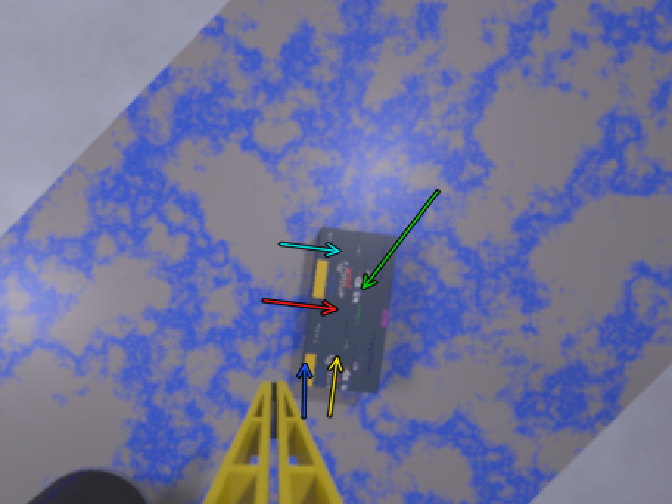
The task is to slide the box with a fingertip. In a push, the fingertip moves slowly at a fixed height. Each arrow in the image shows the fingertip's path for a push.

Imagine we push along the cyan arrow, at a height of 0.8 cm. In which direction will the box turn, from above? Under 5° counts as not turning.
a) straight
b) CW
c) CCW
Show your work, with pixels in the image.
The push goes from (280, 243) to (338, 251).
In the image, it goes mostly right.
The center of mass is at (346, 310).
The push's line passes above the center of mass.
Pushing right, above the center of mass, turns it clockwise.
Answer: b
